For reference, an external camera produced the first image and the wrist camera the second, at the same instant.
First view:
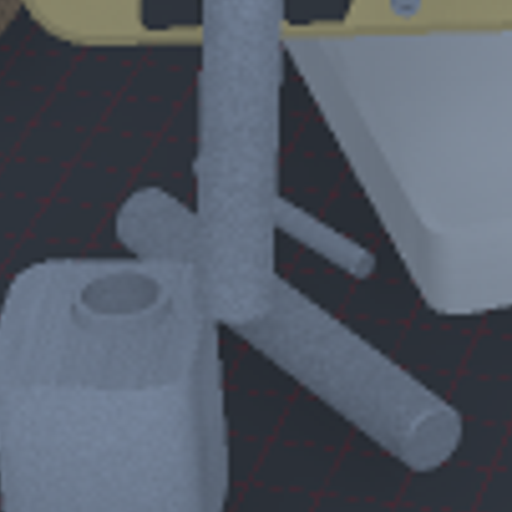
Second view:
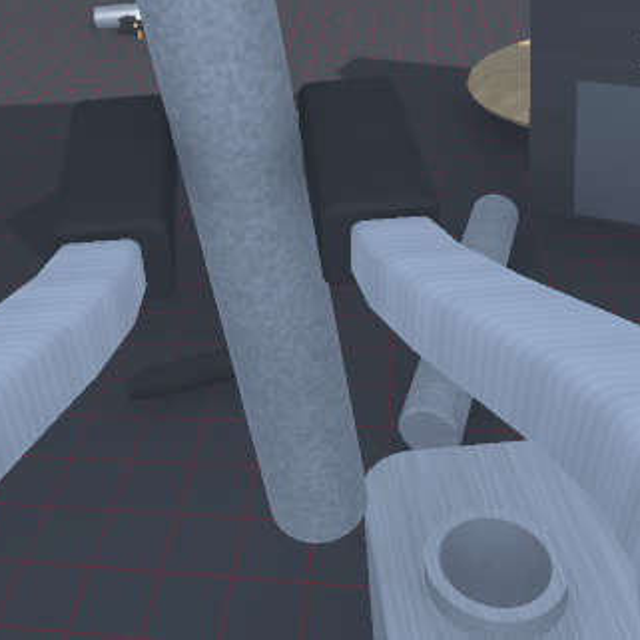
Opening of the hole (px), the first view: (120, 293)
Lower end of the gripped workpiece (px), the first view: (232, 307)
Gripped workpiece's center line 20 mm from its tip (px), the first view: (237, 188)
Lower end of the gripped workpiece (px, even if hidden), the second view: (319, 502)
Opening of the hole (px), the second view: (494, 560)
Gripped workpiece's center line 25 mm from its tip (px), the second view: (284, 348)
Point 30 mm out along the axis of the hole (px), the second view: (493, 337)
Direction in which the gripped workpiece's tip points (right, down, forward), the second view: [0.20, 0.87, 0.46]
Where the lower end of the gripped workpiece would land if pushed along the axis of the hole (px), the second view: (321, 520)
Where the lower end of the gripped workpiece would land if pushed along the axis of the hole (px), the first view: (234, 323)
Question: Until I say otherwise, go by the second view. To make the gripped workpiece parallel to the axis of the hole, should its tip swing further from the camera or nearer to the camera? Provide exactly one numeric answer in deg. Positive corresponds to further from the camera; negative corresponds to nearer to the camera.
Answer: -7
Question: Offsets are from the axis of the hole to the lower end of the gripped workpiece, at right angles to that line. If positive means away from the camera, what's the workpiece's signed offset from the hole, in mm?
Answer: +5.1 mm
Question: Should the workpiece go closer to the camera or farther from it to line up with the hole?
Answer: Closer
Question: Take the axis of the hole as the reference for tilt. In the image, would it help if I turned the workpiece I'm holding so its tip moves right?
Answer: No
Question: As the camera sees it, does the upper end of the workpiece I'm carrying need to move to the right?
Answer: Yes
